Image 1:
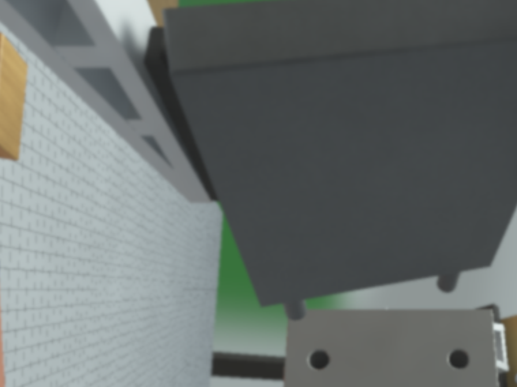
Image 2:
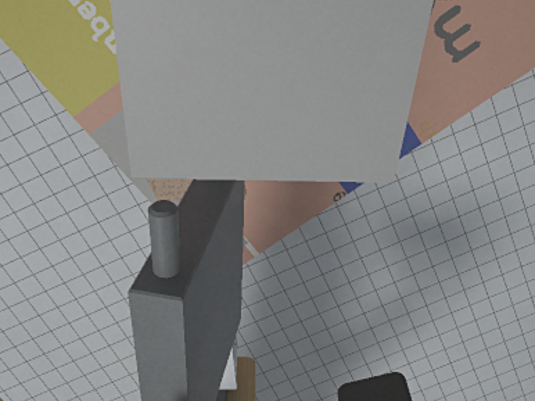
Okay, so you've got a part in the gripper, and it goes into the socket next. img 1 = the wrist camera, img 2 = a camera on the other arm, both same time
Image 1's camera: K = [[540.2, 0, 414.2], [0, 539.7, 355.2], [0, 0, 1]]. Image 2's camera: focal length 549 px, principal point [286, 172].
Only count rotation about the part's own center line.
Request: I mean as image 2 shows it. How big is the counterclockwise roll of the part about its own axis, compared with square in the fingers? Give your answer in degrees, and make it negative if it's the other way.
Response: -12
